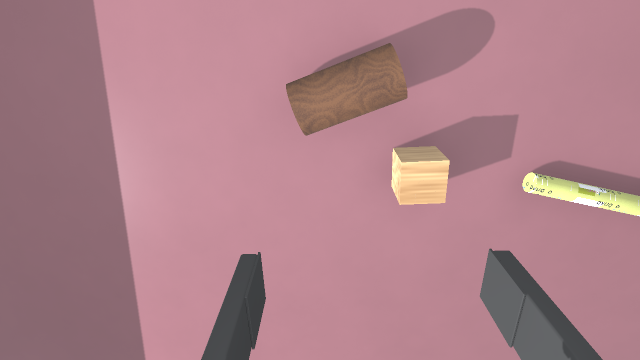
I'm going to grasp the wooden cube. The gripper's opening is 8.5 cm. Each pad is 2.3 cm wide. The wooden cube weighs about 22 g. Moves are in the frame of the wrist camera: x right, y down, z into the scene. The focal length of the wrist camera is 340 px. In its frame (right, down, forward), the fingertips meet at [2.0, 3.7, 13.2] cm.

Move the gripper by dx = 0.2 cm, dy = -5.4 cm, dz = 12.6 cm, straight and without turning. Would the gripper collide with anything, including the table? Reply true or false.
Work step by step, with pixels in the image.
Path of the gripper's tip: [372, 274] to [349, 156]
Height above the table: 15.2 cm to 1.5 cm
After 11.9 cm, a finger hits the wooden cube at [410, 178].
Answer: true

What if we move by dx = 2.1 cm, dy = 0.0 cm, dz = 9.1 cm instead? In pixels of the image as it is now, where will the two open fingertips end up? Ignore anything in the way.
[318, 236] and [449, 234]

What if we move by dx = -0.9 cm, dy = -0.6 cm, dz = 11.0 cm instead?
[276, 224] and [396, 222]

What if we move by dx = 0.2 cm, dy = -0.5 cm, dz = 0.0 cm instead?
[267, 263] and [487, 260]

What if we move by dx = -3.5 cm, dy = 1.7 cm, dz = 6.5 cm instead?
[222, 273] and [369, 271]
